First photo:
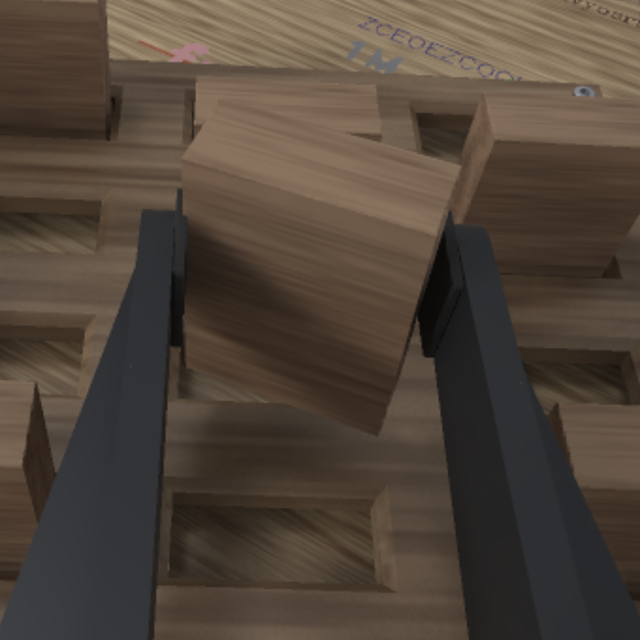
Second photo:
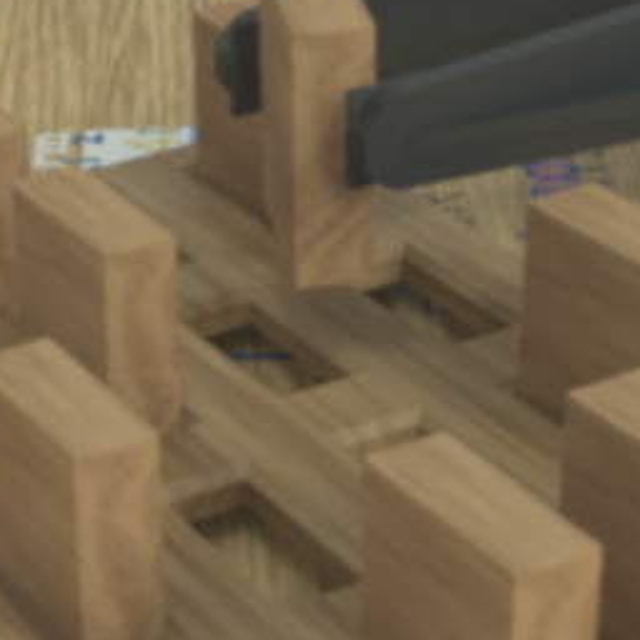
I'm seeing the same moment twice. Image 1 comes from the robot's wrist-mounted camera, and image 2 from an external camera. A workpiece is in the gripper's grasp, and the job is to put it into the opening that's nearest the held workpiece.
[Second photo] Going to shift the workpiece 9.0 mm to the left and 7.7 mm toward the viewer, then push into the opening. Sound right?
No. Swing the workpiece's top 3 deg away from the viewer, pivoting on its leading end. Turn it 22 deg anticlockwise, as seen from its top. Then make that move, and slide it straight in.
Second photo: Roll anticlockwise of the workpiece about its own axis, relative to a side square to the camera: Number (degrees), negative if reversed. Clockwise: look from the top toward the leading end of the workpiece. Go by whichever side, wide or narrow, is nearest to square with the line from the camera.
10
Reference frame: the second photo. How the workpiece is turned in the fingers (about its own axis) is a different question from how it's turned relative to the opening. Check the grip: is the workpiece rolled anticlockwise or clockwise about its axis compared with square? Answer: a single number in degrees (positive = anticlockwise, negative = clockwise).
-22
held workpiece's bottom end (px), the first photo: (293, 370)
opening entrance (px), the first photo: (272, 363)
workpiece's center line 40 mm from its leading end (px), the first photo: (316, 206)
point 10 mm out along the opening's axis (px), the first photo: (278, 333)
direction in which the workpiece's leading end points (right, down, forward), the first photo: [-0.02, 0.64, 0.77]
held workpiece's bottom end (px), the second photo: (316, 239)
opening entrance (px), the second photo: (265, 338)
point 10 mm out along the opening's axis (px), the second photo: (265, 289)
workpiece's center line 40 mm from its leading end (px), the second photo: (314, 34)
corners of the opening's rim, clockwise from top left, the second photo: (179, 311), (250, 290), (356, 368), (282, 391)
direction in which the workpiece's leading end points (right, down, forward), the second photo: [0.09, 0.85, 0.53]
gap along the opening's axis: 16.0 mm
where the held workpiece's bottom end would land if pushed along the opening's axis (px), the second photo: (315, 318)
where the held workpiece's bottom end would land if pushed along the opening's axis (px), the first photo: (283, 417)
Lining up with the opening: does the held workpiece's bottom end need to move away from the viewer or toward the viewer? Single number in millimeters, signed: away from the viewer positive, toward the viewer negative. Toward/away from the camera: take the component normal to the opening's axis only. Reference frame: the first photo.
11.2
